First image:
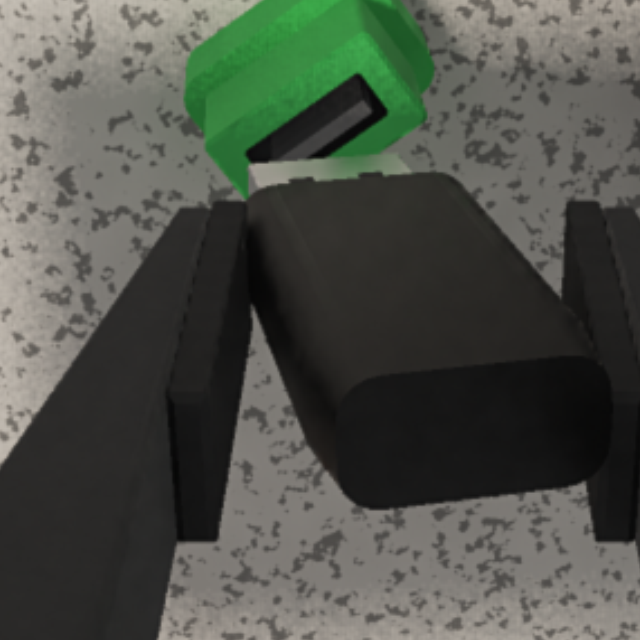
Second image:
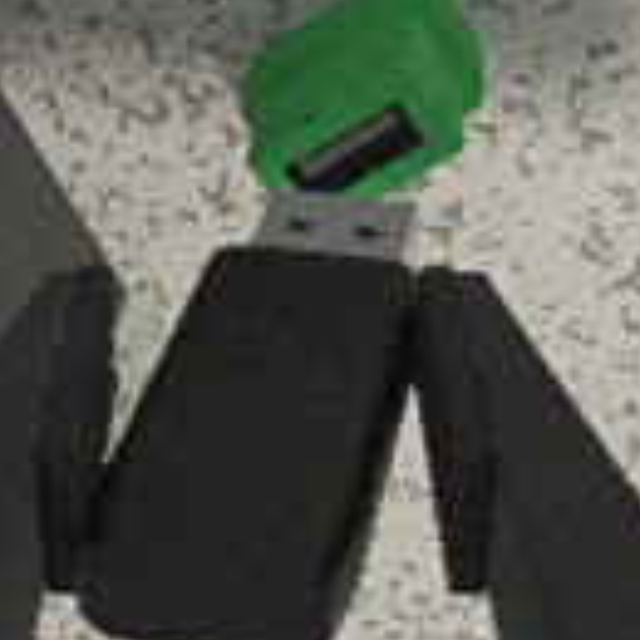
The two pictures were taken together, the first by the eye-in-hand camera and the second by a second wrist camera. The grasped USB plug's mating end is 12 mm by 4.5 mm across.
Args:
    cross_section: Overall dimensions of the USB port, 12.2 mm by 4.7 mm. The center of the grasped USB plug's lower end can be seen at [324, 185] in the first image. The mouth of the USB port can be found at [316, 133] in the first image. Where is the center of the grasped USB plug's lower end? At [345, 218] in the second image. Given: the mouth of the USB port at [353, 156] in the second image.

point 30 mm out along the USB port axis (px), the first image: [337, 279]
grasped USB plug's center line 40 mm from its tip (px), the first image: [449, 390]
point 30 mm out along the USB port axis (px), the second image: [332, 328]
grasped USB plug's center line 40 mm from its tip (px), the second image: [225, 541]
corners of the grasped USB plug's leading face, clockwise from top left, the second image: [273, 187], [420, 201], [418, 250], [273, 235]
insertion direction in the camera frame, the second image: [0.10, -0.51, 0.86]
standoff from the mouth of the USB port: 12.2 mm
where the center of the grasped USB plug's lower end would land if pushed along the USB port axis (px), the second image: [353, 156]
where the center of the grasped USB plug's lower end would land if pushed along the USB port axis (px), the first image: [316, 132]

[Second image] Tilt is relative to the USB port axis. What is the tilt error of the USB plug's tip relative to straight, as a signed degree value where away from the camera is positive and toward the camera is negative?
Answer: -5°

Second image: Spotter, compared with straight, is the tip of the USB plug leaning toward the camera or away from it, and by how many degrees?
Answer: Toward the camera, 5°

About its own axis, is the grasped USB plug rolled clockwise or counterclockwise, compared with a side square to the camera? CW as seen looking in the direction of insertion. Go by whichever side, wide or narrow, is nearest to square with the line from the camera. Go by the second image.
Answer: counterclockwise

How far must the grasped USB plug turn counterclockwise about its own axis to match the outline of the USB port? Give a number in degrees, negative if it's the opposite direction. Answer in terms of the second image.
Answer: 35

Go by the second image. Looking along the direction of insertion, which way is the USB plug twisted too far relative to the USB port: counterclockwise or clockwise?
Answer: clockwise

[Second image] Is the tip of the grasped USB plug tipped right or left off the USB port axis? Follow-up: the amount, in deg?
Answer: right, 7 degrees

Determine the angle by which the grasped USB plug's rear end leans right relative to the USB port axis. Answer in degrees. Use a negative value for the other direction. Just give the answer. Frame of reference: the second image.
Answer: -7
